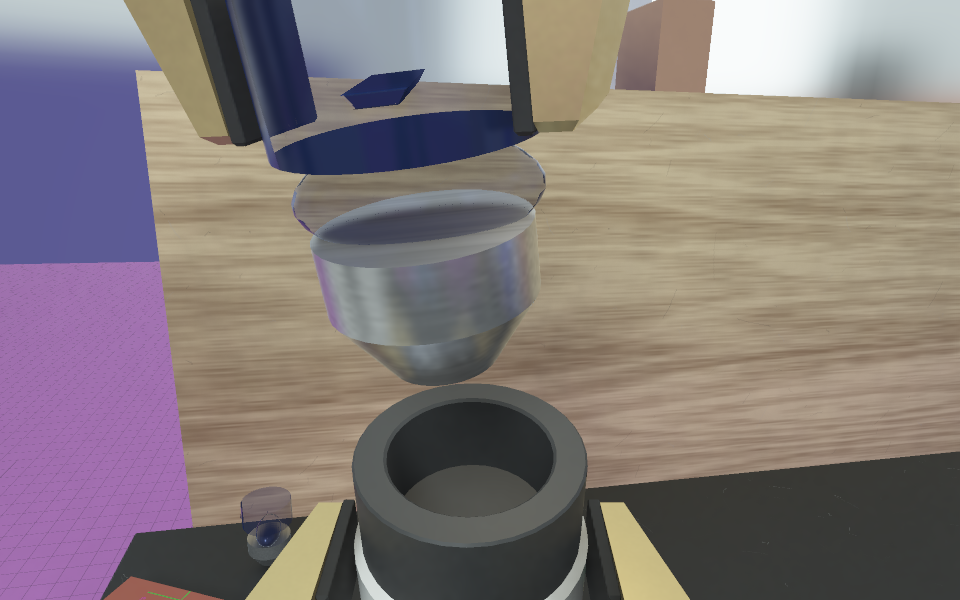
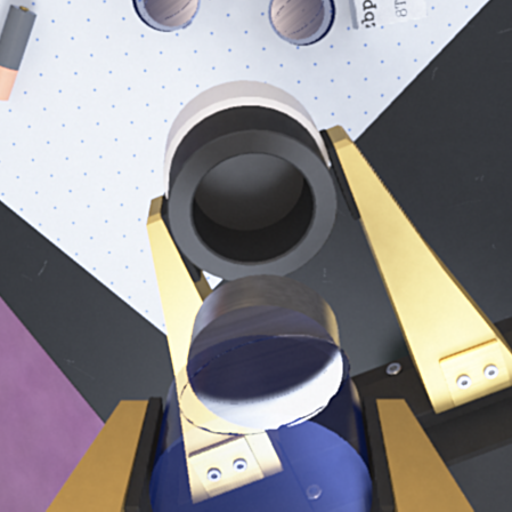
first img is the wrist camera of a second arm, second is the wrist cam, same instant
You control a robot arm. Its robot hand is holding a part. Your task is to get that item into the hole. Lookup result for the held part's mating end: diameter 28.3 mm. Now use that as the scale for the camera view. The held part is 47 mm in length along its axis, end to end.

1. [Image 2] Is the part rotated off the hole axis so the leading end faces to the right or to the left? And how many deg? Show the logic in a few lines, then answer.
Leading end at (265, 305)
30 mm back along its center line: (263, 412)
If it were straight, that would be at (283, 410)
The difference has a component of 20.5 px to the left
At about 5.99 px/mm, that's 20.5 / 5.99 = 3.4 mm
Its tail end leans asin(3.4 / 30) = 7° that way, so its leading end points to the right
So: right, 7°

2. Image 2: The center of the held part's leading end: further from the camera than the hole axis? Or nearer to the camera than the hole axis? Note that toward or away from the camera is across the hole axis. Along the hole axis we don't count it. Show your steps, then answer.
Image 2: leading end at (265, 305), hole at (253, 210)
Image 1: leading end at (445, 355), hole at (470, 450)
Let g be the gap along the axis, d the offset away from image 2's camera, and s the offset to the right in image 2
s ≈ -1.0 mm
In image 2 it looks 19.6 mm out along the axis: 0.47 g + 0.88 d + 0.01 s = 19.6
In image 1 it looks 13.1 mm out along the axis: 0.75 g - 0.64 d - 0.17 s = 13.1
Solving: g = 24.9 mm, d = 9.0 mm
So: further
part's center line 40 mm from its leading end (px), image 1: (394, 48)
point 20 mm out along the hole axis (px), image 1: (468, 351)
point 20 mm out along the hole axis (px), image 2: (261, 255)
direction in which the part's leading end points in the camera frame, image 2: [0.00, -0.42, 0.91]
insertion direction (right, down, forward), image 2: [-0.11, -0.41, 0.91]
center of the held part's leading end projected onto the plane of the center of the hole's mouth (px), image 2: (255, 244)
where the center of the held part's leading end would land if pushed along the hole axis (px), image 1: (450, 487)
